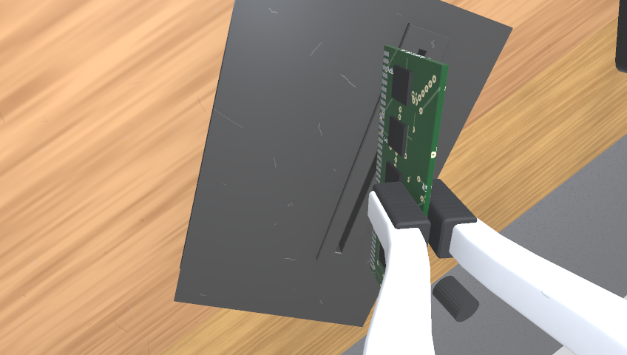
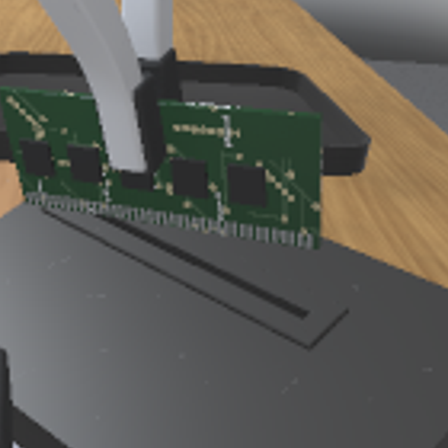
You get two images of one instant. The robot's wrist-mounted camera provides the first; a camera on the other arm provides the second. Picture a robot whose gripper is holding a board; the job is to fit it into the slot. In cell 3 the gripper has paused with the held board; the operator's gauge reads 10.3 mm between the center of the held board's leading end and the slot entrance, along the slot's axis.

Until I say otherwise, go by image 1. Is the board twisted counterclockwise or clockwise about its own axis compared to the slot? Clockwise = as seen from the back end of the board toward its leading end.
Counterclockwise
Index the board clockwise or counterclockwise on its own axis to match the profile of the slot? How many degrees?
Clockwise, 19°
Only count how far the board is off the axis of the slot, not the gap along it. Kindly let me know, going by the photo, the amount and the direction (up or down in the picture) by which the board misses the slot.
Up, 1.9 mm
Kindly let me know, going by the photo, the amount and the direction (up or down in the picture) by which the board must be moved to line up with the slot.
Down, 1.9 mm
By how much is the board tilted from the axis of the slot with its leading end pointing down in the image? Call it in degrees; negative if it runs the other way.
1
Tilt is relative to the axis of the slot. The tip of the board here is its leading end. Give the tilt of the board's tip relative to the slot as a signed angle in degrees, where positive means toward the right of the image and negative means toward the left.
-6°
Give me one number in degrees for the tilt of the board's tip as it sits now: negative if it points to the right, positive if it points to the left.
+6°
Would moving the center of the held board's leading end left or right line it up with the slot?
Right
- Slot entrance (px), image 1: (375, 163)
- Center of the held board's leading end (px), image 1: (378, 171)
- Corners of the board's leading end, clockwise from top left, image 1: (383, 51), (388, 51), (373, 262), (369, 263)
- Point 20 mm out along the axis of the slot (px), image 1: (392, 190)
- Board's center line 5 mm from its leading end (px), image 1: (383, 178)
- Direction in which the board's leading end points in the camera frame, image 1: [-0.21, -0.44, 0.87]
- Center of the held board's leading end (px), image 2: (160, 223)
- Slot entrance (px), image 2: (176, 251)
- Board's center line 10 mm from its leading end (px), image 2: (156, 187)
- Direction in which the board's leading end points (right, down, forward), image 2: [0.13, 0.78, 0.62]
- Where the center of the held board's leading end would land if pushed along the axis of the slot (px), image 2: (166, 255)
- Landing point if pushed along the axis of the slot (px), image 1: (370, 159)
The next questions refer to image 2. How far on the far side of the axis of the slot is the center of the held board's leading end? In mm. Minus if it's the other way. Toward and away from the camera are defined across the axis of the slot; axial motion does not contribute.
-0.7
